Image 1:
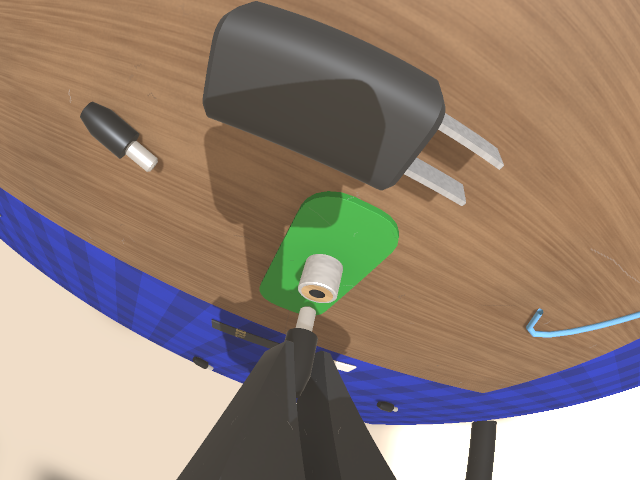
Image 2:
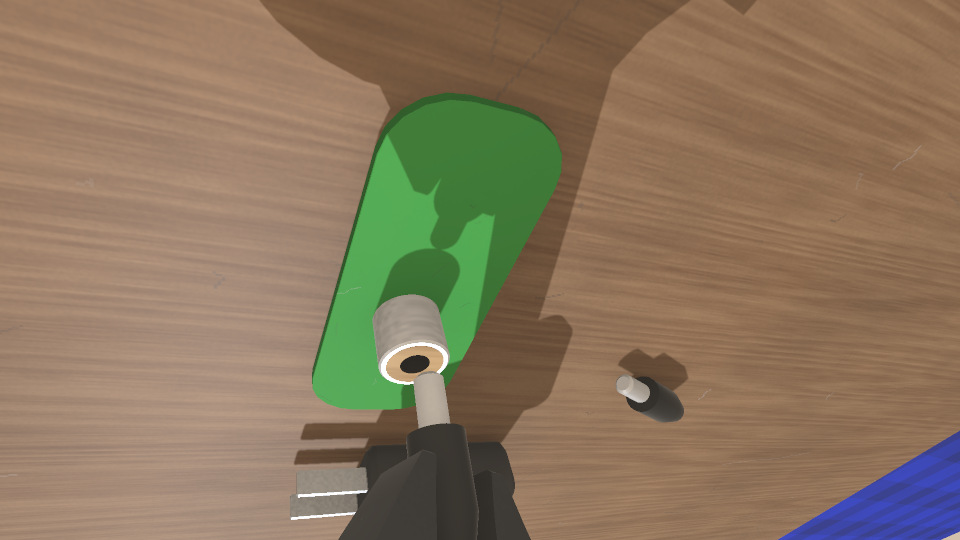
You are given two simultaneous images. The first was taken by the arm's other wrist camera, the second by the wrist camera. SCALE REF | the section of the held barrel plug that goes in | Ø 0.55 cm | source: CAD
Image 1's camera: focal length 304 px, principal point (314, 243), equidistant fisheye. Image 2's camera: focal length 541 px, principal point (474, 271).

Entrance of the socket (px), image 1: (317, 293)
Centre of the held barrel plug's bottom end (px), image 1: (308, 309)
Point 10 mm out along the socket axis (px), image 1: (310, 319)
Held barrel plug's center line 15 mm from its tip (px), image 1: (299, 347)
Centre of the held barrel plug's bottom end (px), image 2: (427, 375)
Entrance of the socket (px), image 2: (415, 364)
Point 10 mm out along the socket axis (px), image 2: (423, 409)
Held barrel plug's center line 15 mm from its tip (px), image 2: (438, 458)
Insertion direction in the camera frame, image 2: [-0.23, -0.69, 0.69]
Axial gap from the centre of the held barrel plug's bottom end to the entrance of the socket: 0.52 cm
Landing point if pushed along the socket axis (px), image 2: (423, 353)
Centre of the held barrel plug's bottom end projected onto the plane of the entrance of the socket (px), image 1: (311, 296)
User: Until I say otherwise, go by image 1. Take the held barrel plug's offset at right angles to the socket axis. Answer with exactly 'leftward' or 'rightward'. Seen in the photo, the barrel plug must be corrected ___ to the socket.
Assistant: rightward
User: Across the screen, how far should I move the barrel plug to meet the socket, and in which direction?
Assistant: 1.4 mm to the right
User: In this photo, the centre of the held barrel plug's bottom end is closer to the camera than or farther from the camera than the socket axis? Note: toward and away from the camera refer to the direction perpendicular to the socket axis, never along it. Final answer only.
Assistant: Farther
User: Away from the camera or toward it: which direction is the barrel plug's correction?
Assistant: Toward the camera.
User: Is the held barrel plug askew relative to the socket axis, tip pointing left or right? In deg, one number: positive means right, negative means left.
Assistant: -2
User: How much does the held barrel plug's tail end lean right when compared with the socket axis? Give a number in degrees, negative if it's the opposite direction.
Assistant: 2
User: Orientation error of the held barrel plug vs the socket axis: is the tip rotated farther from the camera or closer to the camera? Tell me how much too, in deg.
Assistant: 10° farther
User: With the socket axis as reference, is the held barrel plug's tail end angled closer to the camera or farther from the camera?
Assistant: Closer
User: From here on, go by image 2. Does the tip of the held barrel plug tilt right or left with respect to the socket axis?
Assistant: Right
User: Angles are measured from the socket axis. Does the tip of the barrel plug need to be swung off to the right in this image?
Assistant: No.
